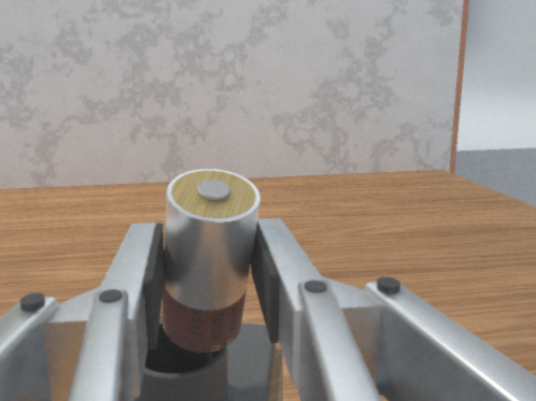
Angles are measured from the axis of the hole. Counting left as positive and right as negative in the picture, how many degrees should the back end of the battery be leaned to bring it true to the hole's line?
5°
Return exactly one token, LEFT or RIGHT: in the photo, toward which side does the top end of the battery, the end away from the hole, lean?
RIGHT
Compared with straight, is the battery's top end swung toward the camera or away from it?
The top end is swung toward the camera.
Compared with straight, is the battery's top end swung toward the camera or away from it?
The top end is swung toward the camera.
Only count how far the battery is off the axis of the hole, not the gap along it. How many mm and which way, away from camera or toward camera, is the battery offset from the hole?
5.4 mm away from the camera.
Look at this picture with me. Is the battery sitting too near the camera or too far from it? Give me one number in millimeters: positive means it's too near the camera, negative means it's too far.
-5.4 mm
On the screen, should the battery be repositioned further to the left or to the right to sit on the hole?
It should be repositioned further to the left.
